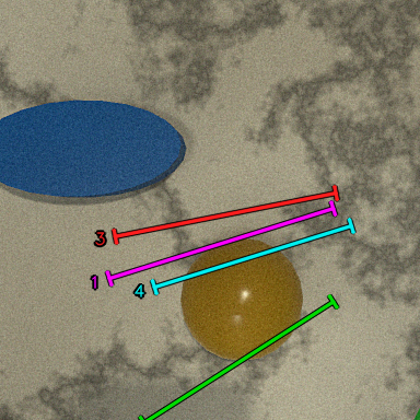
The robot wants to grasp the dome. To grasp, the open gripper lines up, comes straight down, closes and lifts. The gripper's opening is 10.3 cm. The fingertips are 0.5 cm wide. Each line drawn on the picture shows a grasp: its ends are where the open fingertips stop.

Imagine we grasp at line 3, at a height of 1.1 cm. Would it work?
No.
